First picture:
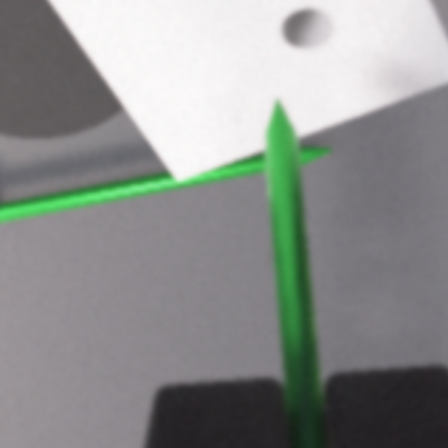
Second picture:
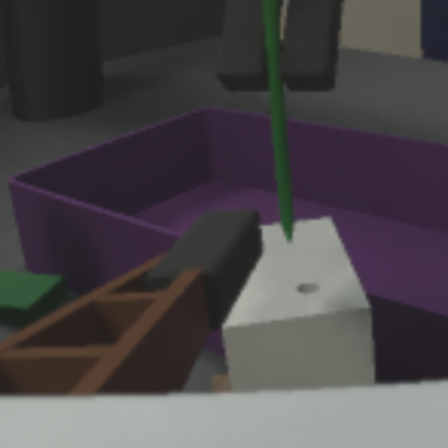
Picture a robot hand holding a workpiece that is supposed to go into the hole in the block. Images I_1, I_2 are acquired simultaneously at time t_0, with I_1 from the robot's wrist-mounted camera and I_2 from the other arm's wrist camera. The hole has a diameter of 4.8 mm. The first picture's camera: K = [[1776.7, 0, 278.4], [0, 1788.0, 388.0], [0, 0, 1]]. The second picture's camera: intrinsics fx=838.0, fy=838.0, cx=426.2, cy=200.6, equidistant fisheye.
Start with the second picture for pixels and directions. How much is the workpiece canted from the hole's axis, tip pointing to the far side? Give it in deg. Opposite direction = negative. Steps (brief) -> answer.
If it were straight, the workpiece would be seen about 66° from end-on
It's seen about 66° from end-on
Its tail end leans 66 - 66 = 0°
So: 0

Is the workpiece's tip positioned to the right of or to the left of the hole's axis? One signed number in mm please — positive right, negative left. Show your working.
Tip at (289, 244), hole at (307, 288)
Gap along the axis ≈ 9.3 mm
Pushed straight in, it lands at (293, 285)
Its miss has a component of 13.6 px left
Scale that way ≈ 4.88 px/mm
Offset = 13.6 / 4.88 = 2.8 mm
So: -2.8

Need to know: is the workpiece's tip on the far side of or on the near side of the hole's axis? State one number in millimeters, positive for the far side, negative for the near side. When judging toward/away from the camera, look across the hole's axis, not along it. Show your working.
The second picture: tip at (289, 244), hole at (307, 288)
The first picture: tip at (277, 98), hole at (307, 29)
Let g be the gap along the axis, d the offset away from the second picture's camera, and s the offset to the right in the second picture
s ≈ -2.8 mm
In the second picture it looks 9.1 mm out along the axis: 0.89 g + 0.45 d = 9.1
In the first picture it looks 5.4 mm out along the axis: 0.66 g - 0.73 d - 0.17 s = 5.4
Solving: g = 9.4 mm, d = 1.7 mm
So: +1.7
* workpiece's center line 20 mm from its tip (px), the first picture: (293, 280)
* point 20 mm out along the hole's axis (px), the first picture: (324, 196)
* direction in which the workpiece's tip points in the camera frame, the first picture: [-0.06, -0.79, 0.61]
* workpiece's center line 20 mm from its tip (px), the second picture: (281, 149)
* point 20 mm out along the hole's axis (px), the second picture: (299, 196)
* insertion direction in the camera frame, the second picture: [0.02, 0.93, 0.37]
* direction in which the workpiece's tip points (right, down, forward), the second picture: [0.02, 0.93, 0.37]
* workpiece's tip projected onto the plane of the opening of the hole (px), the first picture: (270, 23)

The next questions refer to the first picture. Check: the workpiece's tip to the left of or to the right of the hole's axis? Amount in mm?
3.1 mm left

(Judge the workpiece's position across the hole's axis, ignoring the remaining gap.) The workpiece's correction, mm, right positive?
3.1 mm
